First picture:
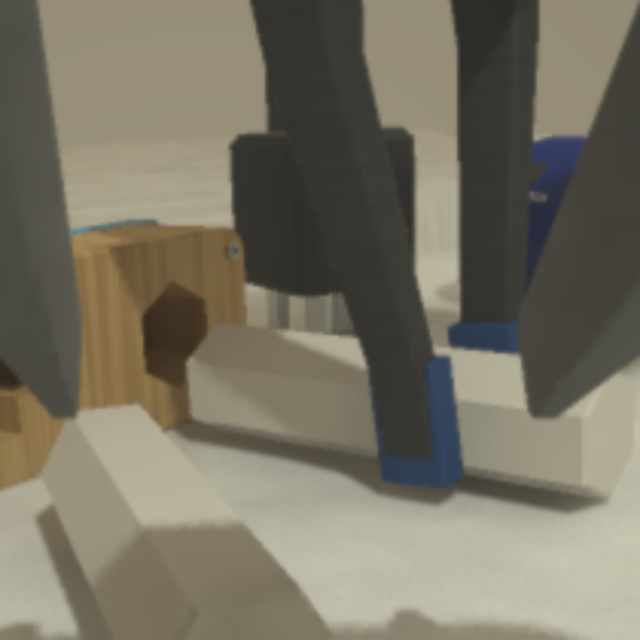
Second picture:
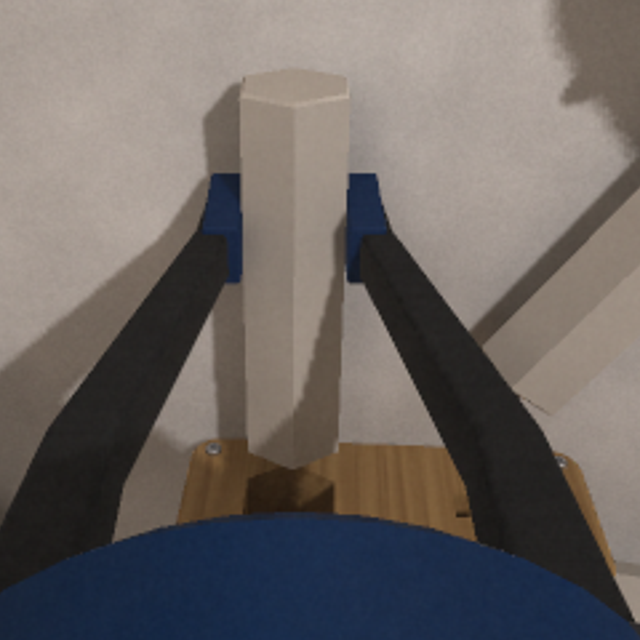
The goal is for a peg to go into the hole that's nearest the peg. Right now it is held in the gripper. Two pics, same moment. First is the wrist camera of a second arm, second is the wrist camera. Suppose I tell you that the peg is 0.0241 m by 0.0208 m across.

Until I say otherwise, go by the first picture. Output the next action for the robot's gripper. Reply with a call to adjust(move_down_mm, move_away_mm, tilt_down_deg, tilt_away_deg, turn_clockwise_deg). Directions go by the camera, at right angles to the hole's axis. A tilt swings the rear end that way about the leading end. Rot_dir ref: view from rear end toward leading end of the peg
adjust(-7.7, -1.9, 0, 0, 3)
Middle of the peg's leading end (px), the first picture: [218, 377]
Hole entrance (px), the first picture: [176, 335]
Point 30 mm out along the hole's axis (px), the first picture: [285, 348]
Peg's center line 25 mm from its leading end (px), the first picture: [313, 390]
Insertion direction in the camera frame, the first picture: [-0.76, -0.13, 0.64]
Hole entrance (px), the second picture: [289, 498]
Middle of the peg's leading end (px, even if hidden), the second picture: [292, 436]
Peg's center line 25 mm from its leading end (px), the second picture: [293, 349]
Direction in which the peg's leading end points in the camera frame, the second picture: [0.00, 0.90, 0.44]
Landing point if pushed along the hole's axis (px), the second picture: [292, 474]
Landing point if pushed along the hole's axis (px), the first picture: [177, 371]
